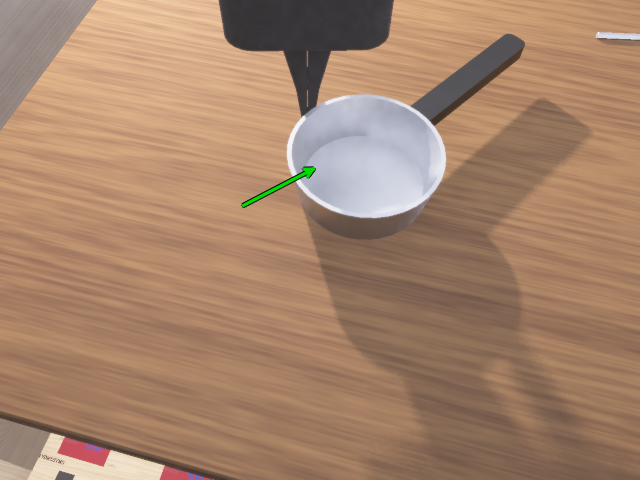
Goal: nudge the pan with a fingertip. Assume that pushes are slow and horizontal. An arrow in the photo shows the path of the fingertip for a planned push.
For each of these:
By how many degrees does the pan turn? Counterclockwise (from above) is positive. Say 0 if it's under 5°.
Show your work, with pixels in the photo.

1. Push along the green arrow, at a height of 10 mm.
Center of mass: [374, 164]
Path: [243, 205] to [313, 169]
Looking along the push, its line passes 28 mm left of the center of mass.
Pushing on the left turns it clockwise.
Answer: -11
